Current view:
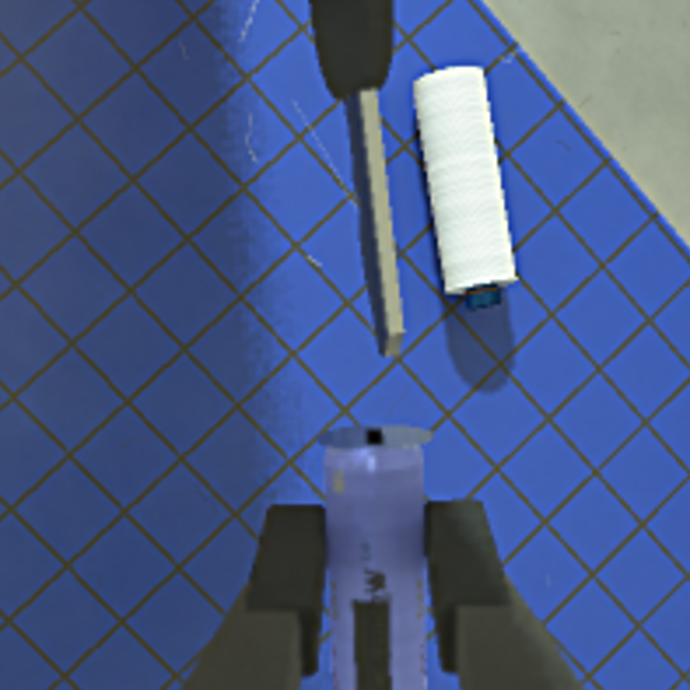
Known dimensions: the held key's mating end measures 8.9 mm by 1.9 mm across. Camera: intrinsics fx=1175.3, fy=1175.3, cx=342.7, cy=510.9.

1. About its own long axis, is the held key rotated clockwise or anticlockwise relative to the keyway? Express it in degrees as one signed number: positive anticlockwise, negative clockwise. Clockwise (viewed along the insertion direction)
14

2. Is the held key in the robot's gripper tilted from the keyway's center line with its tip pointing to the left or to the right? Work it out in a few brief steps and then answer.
Tip at (389, 354)
30 mm back along its center line: (359, 99)
If it were straight, that would be at (383, 97)
The difference has a component of 24.2 px to the left
At about 8.59 px/mm, that's 24.2 / 8.59 = 2.8 mm
Its back end leans asin(2.8 / 30) = 5° that way, so its tip points to the right
Final answer: Right

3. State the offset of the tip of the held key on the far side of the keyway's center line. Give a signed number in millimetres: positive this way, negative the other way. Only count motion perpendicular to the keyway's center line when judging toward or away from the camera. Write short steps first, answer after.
Tip at (389, 354), keyway at (374, 437)
Gap along the axis ≈ 10.3 mm
Pushed straight in, it lands at (391, 436)
Its miss has a component of 0.2 px further from the camera
Scale that way ≈ 1.68 px/mm
Offset = 0.2 / 1.68 = 0.1 mm
Final answer: 0.1

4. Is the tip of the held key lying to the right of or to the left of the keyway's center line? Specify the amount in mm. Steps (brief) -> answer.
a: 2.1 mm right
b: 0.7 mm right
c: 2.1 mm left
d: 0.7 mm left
Tip at (389, 354), keyway at (374, 437)
Gap along the axis ≈ 10.3 mm
Pushed straight in, it lands at (391, 436)
Its miss has a component of 16.9 px to the right
Scale that way ≈ 7.96 px/mm
Offset = 16.9 / 7.96 = 2.1 mm
Final answer: a
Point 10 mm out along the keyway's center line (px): (372, 357)
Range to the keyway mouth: 14.8 cm
